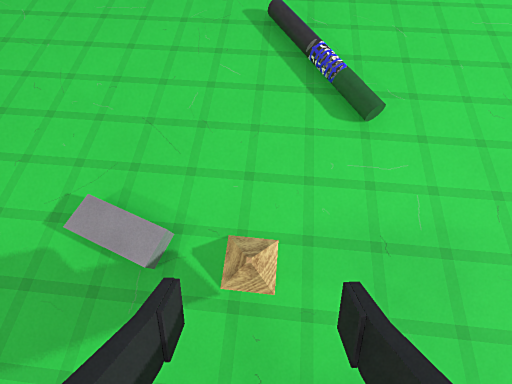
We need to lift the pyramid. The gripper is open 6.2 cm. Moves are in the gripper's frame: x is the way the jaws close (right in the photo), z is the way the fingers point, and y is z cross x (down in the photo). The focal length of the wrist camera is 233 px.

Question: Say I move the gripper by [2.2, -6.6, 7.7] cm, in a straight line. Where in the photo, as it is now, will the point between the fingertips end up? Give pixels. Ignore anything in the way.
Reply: [298, 124]

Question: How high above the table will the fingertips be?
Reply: 2.2 cm

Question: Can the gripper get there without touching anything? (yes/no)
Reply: yes

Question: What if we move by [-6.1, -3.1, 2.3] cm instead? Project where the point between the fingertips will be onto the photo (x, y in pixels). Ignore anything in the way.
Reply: [127, 206]

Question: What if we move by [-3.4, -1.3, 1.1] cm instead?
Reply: [181, 256]

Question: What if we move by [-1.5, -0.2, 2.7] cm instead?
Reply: [231, 259]

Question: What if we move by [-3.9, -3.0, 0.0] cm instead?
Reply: [152, 232]

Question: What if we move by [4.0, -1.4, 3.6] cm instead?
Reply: [338, 230]

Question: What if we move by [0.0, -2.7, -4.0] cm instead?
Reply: [260, 347]
